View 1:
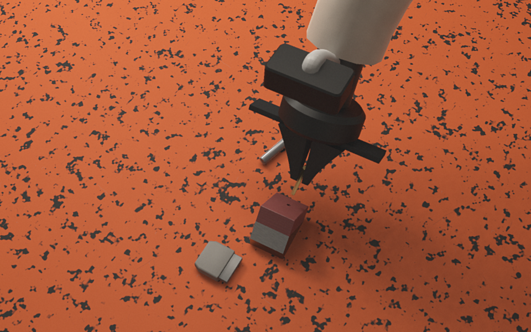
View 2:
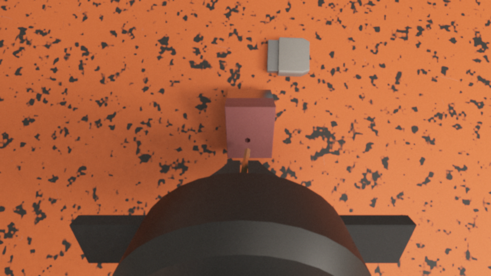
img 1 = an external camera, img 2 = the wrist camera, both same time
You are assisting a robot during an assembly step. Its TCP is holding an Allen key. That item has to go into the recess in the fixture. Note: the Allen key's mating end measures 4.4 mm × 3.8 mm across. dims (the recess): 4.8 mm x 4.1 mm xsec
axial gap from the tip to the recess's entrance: 12.0 mm

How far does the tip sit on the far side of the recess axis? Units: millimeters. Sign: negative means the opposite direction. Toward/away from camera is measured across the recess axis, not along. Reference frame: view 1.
0.9
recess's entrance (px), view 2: (247, 140)
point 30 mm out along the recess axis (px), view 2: (247, 164)
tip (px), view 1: (292, 194)
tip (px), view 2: (247, 150)
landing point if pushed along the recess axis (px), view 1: (289, 204)
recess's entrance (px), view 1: (288, 205)

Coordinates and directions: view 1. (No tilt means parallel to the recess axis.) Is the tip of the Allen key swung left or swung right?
It's swung left.

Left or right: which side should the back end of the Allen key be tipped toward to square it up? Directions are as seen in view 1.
Left

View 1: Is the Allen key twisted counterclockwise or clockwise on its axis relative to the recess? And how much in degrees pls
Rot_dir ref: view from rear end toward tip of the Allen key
Hard to tell from this view: somewhere between 31° clockwise and 17° counterclockwise. I'd look again from closer, or from another side.
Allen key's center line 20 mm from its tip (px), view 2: (244, 167)
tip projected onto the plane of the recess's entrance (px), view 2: (247, 141)

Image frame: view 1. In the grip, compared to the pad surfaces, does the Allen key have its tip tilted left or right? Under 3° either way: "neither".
left
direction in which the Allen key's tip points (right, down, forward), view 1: [-0.38, 0.84, 0.38]
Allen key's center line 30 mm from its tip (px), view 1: (304, 169)

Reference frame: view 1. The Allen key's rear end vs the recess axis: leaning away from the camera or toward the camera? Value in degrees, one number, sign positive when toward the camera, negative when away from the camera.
1
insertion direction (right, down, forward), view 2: [0.00, -0.53, 0.85]
